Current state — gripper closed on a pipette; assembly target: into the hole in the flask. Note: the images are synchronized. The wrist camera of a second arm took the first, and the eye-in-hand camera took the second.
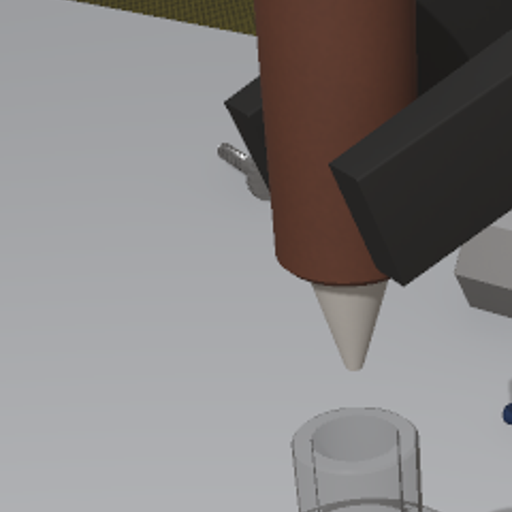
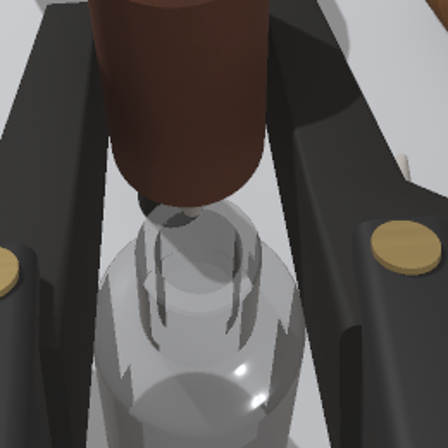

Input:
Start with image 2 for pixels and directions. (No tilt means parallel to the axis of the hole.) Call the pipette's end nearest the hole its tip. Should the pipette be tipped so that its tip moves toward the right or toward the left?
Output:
Its tip should move toward the left.

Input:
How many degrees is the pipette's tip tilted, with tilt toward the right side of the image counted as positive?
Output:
2°

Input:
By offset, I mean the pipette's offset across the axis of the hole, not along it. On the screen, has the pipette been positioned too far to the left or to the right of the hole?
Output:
It has been positioned too far to the left.

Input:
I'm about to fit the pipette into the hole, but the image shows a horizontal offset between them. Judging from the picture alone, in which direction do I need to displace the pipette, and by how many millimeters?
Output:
Right, 0.8 mm.

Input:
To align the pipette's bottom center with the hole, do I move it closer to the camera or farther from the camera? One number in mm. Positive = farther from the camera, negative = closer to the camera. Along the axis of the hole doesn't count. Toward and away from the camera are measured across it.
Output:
0.3

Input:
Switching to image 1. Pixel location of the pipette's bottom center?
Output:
(354, 366)

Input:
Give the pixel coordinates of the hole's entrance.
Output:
(355, 437)

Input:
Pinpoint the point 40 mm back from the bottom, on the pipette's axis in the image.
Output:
(338, 63)

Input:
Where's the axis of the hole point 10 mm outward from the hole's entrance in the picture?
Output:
(350, 373)

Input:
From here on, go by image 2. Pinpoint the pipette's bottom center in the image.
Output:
(192, 208)

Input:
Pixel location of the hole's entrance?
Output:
(198, 249)

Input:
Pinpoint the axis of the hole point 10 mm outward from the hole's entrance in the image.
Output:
(198, 212)

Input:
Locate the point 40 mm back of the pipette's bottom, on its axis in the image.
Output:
(179, 5)

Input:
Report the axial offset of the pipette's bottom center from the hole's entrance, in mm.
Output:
11.3 mm

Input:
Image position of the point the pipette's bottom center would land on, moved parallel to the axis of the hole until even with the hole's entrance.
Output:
(192, 251)

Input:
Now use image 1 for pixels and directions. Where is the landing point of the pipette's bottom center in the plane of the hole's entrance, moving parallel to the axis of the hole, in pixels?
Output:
(359, 439)

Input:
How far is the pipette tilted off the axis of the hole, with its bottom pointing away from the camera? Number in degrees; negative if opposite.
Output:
1

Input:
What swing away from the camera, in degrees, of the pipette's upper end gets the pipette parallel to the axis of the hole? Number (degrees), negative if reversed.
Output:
1

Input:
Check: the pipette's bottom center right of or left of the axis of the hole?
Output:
Right

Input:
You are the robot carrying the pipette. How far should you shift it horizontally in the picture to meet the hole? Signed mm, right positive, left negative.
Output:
-0.6 mm

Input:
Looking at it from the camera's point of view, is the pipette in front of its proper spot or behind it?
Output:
front

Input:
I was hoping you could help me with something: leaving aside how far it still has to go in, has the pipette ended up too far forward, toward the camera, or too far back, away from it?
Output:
forward
